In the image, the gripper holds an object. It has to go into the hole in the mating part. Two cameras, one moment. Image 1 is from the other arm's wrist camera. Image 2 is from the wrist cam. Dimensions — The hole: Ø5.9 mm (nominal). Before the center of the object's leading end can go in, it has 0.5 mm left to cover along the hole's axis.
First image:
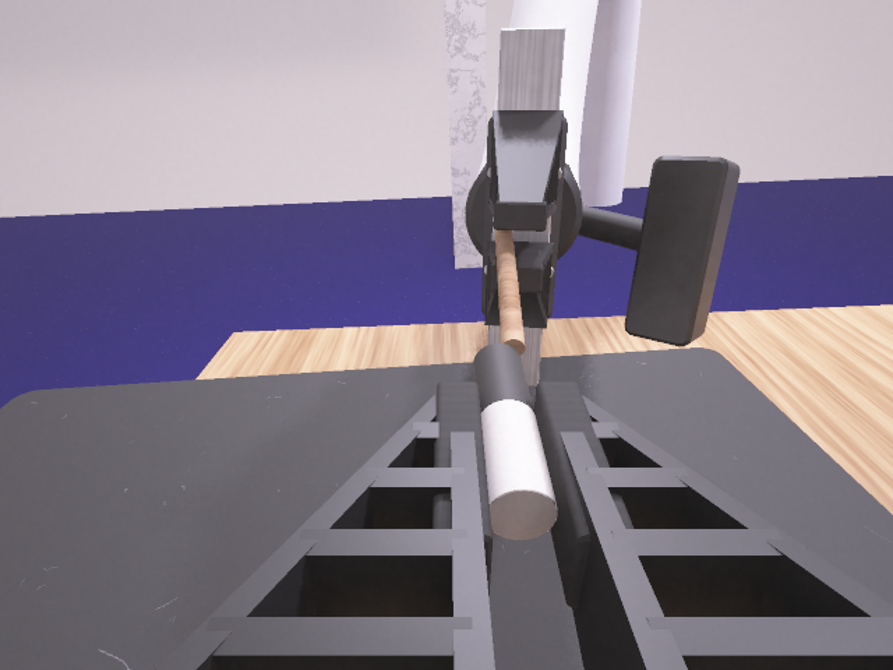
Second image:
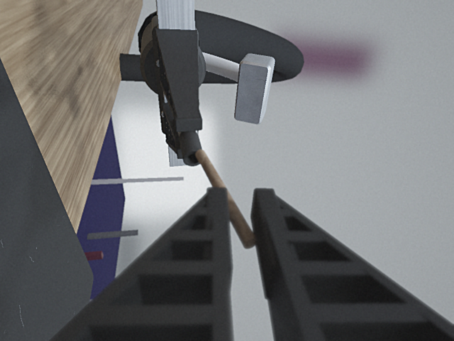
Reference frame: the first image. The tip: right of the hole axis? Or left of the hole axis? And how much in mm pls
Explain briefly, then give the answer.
Tip at (513, 348), hole at (497, 363)
Gap along the axis ≈ 0.5 mm
Pushed straight in, it lands at (513, 350)
Its miss has a component of 18.6 px right
Scale that way ≈ 5.23 px/mm
Offset = 18.6 / 5.23 = 3.6 mm
Answer: Right, 3.6 mm
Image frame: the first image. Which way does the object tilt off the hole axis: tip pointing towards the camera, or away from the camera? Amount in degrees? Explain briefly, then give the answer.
Tip at (513, 348)
50 mm back along its center line: (503, 231)
If it were straight, that would be at (492, 256)
The difference has a component of 23.0 px towards the camera
At about 3.49 px/mm, that's 23.0 / 3.49 = 6.6 mm
Its rear end leans asin(6.6 / 50) = 8° that way, so its tip points away from the camera
Answer: Away, 8 degrees
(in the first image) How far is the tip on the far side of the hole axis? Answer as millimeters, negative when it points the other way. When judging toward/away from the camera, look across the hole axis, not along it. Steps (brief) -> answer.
The first image: tip at (513, 348), hole at (497, 363)
The second image: tip at (200, 153), hole at (193, 159)
Let g be the gap along the axis, d the offset away from the first image's camera, and s the offset to the right in the first image
s ≈ 3.5 mm
In the first image it looks 2.3 mm out along the axis: 0.54 g - 0.84 d + 0.03 s = 2.3
In the second image it looks 3.4 mm across the axis (right is positive): -0.93 d + 0.37 s = 3.4
Solving: g = 0.5 mm, d = -2.3 mm
Answer: -2.3
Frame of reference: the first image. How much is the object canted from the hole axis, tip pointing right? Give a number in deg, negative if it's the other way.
-5
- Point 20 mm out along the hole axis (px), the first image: (489, 316)
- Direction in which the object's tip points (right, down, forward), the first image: [-0.05, 0.61, -0.79]
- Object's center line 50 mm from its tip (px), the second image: (249, 242)
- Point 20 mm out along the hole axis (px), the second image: (200, 190)
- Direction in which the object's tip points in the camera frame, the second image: [-0.37, -0.57, 0.73]
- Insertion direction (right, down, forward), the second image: [-0.23, -0.63, 0.74]
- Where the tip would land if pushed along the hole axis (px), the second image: (200, 153)
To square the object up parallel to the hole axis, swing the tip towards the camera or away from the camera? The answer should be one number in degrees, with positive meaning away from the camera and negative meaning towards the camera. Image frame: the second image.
-1
